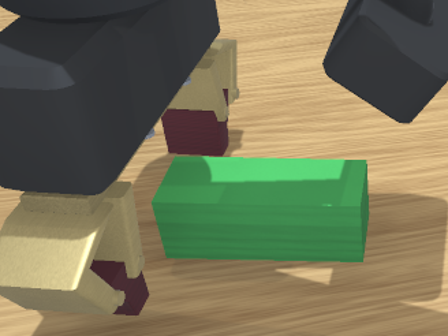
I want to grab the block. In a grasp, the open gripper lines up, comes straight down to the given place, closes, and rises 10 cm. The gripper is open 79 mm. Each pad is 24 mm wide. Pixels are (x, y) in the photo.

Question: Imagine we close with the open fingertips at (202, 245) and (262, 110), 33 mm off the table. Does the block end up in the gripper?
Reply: No.
